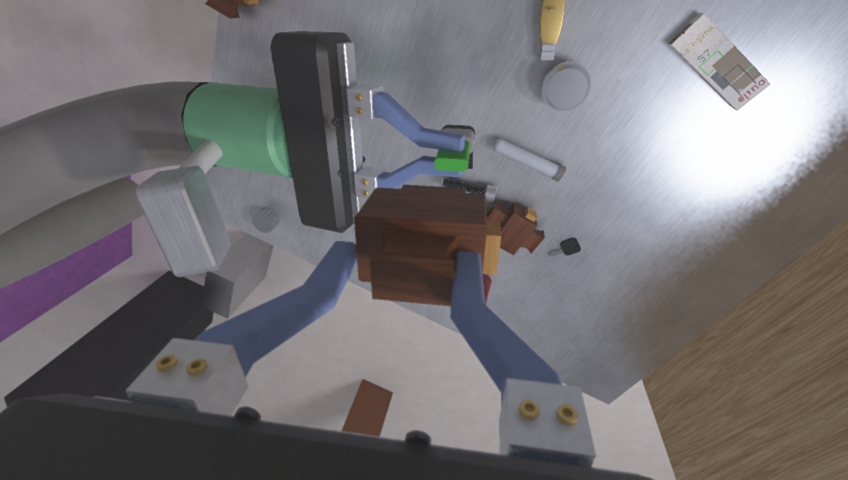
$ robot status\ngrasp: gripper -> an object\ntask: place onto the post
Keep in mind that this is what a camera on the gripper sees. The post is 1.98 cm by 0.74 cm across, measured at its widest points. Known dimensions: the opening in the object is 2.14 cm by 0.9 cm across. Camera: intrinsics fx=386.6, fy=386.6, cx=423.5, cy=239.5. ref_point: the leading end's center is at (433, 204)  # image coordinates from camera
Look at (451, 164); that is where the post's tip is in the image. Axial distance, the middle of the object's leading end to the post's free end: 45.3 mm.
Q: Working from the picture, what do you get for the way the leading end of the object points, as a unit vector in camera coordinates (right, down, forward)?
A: [0.13, -0.45, 0.88]
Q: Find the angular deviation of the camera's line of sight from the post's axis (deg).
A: 20
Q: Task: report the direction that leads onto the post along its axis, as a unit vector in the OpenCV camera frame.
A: [0.14, -0.50, 0.85]
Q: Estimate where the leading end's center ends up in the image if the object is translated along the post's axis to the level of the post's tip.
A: (442, 172)
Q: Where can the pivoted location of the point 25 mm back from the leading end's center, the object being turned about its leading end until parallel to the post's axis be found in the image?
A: (426, 228)
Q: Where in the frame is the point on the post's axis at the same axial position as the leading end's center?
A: (443, 196)
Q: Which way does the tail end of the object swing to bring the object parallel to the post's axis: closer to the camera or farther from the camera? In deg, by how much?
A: 3° farther
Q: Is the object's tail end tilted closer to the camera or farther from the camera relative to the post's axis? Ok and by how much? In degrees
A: 3° closer
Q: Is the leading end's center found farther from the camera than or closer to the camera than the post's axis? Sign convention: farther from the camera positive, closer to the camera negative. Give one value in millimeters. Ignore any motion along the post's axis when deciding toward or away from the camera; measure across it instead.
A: 6
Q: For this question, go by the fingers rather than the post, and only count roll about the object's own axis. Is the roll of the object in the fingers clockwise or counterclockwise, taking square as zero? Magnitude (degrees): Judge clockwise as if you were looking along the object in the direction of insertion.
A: 0°
